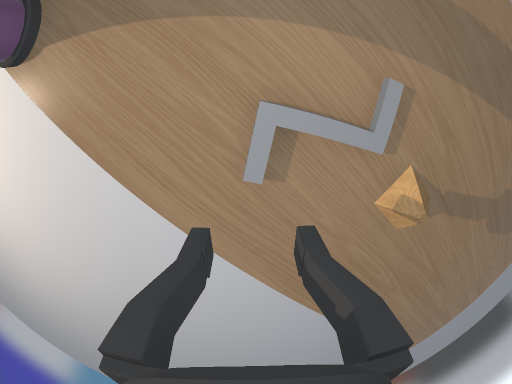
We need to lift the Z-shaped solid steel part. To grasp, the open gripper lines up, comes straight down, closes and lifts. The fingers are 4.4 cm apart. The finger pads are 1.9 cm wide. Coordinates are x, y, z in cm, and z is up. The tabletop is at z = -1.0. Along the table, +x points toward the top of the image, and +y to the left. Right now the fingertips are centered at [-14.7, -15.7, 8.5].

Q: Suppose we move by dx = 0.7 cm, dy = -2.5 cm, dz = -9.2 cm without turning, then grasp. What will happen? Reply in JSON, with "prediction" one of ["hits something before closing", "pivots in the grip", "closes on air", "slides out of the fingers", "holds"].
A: {"prediction": "hits something before closing"}

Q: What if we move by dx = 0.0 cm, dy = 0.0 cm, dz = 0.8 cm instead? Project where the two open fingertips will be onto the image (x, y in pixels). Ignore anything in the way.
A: [209, 251] and [297, 249]

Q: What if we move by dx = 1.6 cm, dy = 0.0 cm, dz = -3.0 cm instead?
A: [216, 189] and [288, 187]

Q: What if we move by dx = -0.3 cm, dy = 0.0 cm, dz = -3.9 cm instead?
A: [220, 209] and [285, 208]

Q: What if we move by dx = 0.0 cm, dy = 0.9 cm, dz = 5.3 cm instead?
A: [170, 327] and [291, 329]

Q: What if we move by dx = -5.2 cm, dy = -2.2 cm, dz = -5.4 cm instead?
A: [252, 249] and [304, 247]

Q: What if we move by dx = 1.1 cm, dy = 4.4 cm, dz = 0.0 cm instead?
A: [132, 223] and [209, 224]

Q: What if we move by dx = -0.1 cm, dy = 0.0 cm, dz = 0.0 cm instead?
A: [212, 242] and [294, 241]
